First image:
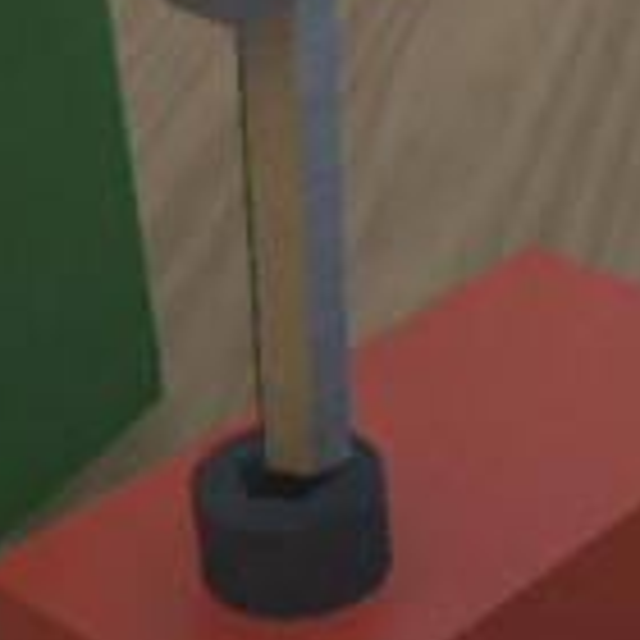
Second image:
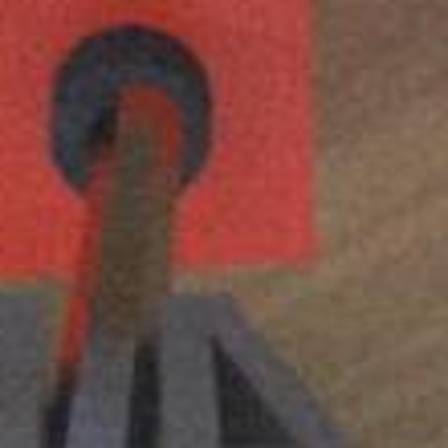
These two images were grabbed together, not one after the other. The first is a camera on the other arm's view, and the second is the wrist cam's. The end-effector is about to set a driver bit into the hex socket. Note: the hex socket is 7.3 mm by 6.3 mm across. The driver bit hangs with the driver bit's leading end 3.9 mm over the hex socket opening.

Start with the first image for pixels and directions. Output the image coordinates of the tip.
(305, 453)

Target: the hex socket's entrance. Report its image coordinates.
(286, 470)

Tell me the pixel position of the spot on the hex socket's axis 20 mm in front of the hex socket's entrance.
(258, 216)

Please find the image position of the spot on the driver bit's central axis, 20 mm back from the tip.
(293, 187)

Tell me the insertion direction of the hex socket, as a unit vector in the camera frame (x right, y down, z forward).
[0.08, 0.83, 0.55]

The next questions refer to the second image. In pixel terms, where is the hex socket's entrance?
(128, 140)

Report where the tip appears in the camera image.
(143, 118)

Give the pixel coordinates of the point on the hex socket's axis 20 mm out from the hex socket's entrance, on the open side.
(121, 268)

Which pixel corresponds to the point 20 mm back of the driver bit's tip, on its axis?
(127, 242)

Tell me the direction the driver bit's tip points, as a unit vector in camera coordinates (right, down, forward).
[0.08, -0.51, 0.86]

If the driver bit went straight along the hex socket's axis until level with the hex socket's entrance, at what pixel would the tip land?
(144, 96)

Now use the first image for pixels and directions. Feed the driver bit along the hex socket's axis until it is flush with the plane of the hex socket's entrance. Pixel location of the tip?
(310, 501)

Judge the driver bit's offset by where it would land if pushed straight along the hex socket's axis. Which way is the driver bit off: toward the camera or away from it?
Toward the camera, 4.1 mm.

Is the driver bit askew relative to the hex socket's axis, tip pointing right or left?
Left

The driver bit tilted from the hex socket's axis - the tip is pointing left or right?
Left

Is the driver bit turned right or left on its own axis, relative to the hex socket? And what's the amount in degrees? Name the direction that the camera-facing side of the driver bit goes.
5 deg left
